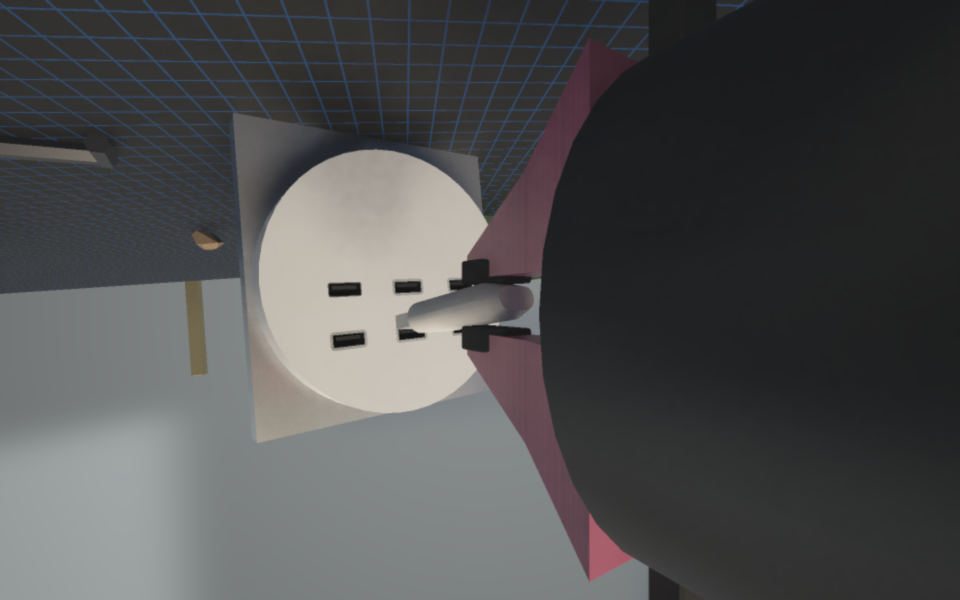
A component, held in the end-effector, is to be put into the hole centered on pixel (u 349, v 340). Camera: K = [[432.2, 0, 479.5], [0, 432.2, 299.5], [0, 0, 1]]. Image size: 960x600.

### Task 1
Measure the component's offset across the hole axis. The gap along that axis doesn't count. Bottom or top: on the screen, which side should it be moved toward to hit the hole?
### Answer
bottom
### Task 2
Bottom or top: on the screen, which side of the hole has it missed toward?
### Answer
top
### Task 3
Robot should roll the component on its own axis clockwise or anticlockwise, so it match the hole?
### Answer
anticlockwise
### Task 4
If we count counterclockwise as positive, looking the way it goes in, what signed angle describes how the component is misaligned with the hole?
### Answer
-3°
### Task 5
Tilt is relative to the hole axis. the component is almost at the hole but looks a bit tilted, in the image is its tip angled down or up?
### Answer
its tip is angled down.
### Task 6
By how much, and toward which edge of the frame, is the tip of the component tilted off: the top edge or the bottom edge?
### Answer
5° toward the bottom edge
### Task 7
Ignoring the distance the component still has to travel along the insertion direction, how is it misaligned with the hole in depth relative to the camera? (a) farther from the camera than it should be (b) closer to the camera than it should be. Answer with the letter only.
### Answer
a
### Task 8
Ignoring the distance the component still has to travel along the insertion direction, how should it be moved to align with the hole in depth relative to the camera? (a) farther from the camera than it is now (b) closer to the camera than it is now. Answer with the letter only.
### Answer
b
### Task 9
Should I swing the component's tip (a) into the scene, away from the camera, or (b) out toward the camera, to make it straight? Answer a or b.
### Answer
a
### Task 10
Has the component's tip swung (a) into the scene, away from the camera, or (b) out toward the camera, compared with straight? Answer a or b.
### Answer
b
